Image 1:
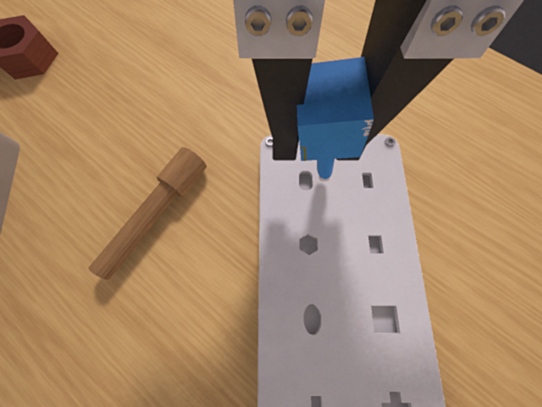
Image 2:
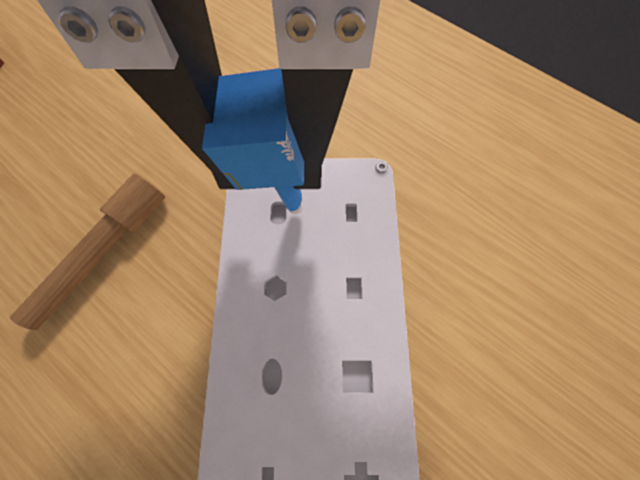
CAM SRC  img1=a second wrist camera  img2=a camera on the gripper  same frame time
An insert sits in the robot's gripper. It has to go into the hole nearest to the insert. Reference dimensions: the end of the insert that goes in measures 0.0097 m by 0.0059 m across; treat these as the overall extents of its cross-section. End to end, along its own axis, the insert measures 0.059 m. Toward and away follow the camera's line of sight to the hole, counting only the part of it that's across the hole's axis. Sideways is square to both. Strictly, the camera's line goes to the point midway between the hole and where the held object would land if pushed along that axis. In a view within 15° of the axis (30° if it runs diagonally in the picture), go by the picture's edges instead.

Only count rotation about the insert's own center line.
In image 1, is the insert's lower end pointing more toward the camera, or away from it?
Away
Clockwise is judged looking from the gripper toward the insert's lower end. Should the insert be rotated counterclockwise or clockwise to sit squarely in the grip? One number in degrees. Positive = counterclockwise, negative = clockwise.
0
